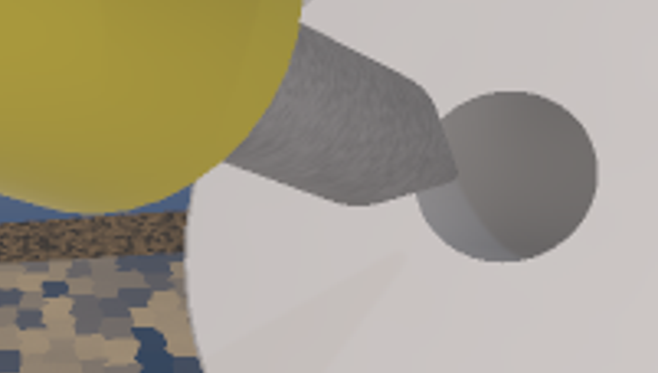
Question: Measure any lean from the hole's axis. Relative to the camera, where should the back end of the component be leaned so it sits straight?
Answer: Away from the camera

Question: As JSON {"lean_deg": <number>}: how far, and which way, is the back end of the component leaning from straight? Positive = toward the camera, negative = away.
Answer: {"lean_deg": 8}

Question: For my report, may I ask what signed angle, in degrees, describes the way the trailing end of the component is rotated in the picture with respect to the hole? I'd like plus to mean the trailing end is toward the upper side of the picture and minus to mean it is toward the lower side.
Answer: +8°
